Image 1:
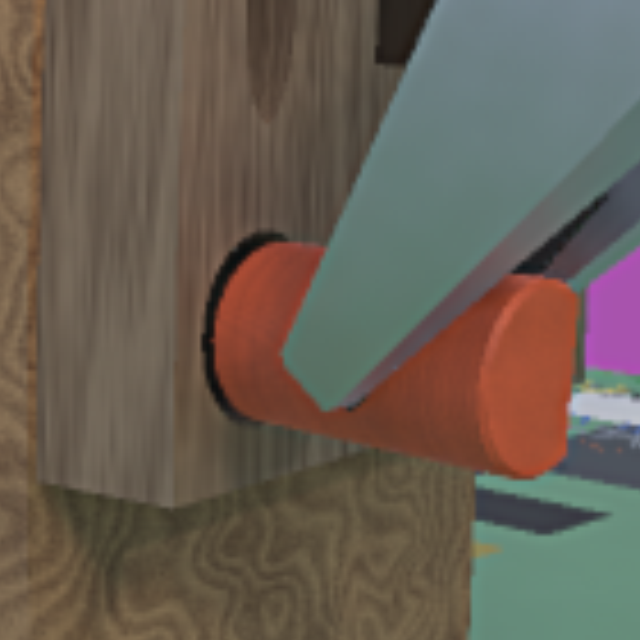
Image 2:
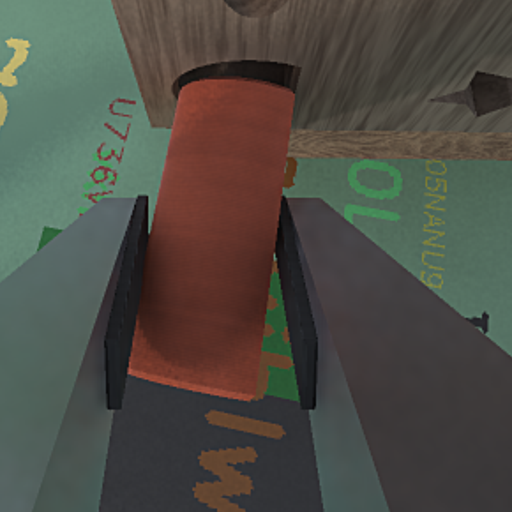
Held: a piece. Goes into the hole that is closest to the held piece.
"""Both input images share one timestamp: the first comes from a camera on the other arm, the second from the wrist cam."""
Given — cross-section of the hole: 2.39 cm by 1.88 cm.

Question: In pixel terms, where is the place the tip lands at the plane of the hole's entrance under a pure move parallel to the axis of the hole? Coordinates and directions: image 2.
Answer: (249, 91)
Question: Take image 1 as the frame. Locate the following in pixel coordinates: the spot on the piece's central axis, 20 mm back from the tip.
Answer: (392, 353)
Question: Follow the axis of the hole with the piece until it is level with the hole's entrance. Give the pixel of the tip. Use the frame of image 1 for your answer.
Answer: (261, 329)
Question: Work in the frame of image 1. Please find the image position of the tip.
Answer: (273, 331)
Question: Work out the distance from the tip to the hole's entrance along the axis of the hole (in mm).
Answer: 1.9
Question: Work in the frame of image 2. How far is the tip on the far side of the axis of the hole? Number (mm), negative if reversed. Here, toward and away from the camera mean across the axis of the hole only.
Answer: +0.1
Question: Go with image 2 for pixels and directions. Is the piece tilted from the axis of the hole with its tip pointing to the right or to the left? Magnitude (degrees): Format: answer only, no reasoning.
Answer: 9.2 degrees right
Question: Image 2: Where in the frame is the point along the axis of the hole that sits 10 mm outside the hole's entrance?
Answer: (249, 149)
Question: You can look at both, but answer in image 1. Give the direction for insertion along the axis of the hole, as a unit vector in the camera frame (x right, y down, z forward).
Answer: [-0.88, -0.08, 0.46]
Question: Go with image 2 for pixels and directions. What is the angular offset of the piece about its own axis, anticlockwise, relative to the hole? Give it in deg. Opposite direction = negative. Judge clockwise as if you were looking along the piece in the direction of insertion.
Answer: -1.1
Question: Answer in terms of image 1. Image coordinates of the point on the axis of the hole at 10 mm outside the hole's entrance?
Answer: (325, 337)
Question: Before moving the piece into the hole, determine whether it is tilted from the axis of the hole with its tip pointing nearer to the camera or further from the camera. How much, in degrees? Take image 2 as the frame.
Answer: 1.1 degrees nearer
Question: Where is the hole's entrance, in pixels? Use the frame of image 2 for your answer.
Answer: (248, 91)
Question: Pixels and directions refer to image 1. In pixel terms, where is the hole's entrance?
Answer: (260, 329)
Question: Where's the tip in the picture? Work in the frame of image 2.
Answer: (249, 102)
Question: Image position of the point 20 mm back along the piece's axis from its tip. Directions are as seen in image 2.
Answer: (229, 224)
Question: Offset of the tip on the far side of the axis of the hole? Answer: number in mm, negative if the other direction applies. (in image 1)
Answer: +0.1
